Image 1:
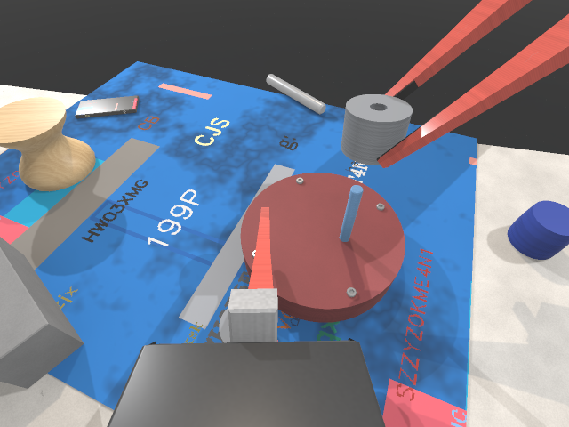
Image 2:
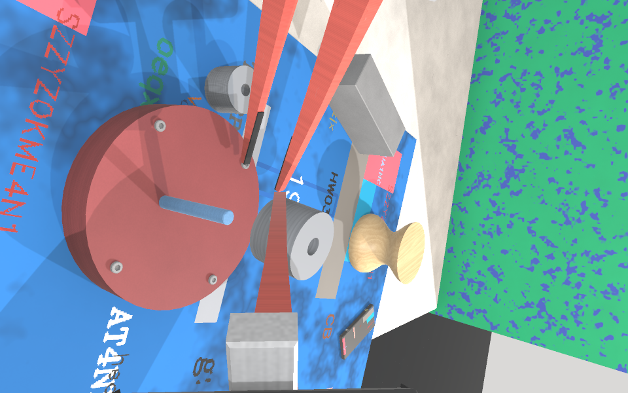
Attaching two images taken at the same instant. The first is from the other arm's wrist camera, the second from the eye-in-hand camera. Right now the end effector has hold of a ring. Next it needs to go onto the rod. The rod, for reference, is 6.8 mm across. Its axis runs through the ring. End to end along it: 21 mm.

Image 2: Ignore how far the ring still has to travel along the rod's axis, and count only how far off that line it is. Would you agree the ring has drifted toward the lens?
Yes
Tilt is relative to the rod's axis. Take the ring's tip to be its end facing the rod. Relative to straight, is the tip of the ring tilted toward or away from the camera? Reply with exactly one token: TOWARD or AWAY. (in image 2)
TOWARD
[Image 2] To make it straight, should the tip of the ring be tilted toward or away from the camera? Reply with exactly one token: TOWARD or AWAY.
AWAY
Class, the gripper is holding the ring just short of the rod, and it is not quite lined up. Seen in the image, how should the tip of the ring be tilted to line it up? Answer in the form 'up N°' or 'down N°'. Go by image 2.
down 8°
